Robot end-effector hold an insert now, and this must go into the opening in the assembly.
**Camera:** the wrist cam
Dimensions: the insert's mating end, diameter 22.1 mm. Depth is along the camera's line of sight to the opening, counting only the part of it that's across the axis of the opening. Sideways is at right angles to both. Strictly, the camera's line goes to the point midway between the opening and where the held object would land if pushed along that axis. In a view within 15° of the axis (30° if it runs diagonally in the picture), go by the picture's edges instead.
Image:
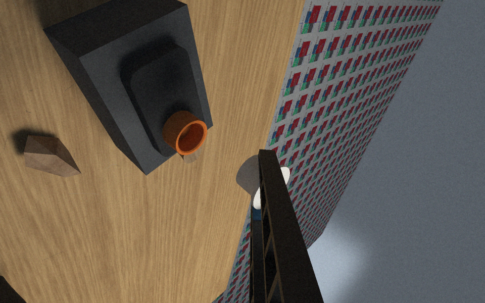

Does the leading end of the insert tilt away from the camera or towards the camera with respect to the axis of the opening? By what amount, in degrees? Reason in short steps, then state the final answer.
If it were straight, the insert would be seen about 64° from end-on
It's seen about 61° from end-on
Its rear end leans 64 - 61 = 3° towards the camera, so its leading end points away from the camera
So: 3° away

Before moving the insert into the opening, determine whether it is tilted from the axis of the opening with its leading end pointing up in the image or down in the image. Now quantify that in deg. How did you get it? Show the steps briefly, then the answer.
Leading end at [249, 170]
10 mm back along its center line: [261, 179]
If it were straight, that would be at [262, 179]
The difference has a component of 0.8 px down in the image
At about 1.7 px/mm, that's 0.8 / 1.7 = 0.5 mm
Its rear end leans asin(0.5 / 10) = 3° that way, so its leading end points up in the image
So: 3° up
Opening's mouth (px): [192, 138]
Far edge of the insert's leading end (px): [256, 175]
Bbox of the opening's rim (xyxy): [178, 123, 204, 152]
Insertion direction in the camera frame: [-0.72, -0.51, 0.48]
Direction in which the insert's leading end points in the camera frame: [-0.67, -0.52, 0.53]
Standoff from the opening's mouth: 50.9 mm
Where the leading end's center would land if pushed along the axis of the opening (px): [196, 130]
